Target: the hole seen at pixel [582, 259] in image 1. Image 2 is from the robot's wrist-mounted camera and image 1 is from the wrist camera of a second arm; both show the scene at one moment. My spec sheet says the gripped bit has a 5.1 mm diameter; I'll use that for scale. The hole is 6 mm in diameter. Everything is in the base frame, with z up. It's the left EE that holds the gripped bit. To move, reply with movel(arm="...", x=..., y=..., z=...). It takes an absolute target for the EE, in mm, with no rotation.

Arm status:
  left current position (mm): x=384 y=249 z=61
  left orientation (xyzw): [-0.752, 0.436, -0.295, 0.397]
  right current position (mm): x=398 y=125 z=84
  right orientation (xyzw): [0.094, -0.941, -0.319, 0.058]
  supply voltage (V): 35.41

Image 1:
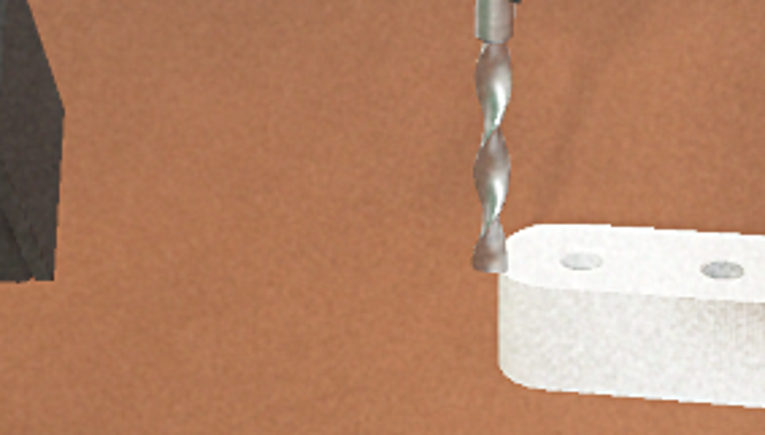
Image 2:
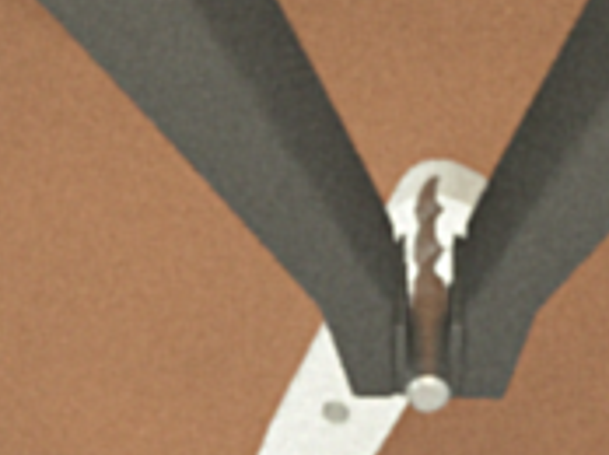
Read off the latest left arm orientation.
[-0.752, 0.436, -0.295, 0.397]
